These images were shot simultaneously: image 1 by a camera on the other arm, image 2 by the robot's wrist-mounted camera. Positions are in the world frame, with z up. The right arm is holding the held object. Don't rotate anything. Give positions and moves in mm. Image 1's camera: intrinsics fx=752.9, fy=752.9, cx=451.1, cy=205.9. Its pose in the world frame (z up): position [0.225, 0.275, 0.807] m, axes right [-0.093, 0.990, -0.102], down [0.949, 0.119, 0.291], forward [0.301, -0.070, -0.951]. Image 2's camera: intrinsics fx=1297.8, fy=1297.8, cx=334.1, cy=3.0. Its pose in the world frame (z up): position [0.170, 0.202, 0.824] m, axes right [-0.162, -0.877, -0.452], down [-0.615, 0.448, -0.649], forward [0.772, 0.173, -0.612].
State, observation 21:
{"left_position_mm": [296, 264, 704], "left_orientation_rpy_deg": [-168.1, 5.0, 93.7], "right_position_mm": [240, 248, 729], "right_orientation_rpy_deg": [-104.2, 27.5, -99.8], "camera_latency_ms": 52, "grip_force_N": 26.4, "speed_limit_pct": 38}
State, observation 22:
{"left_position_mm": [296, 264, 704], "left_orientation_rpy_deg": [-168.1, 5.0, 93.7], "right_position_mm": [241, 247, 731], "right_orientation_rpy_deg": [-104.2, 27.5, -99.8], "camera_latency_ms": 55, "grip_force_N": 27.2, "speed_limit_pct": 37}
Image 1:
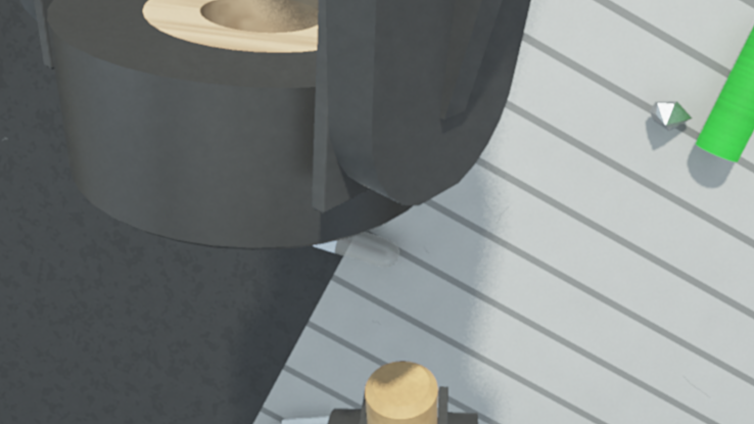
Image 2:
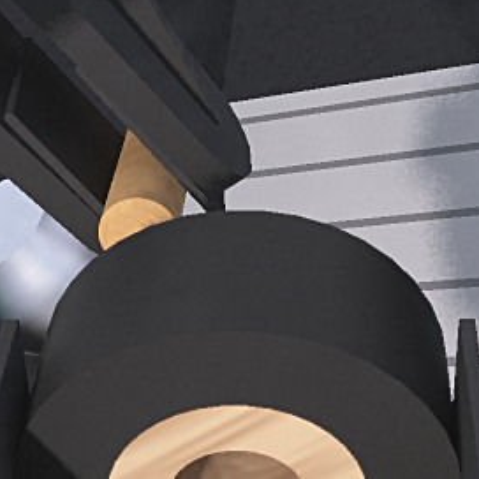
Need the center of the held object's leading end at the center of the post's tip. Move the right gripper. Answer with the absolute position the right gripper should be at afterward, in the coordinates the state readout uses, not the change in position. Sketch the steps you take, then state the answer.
Now at [241, 247, 731]
Move by [32, 17, -9]
x: 241 + 32 = 273
y: 247 + 17 = 264
z: 731 - 9 = 722
Final answer: [273, 264, 722]
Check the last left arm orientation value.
[-168.1, 5.0, 93.7]
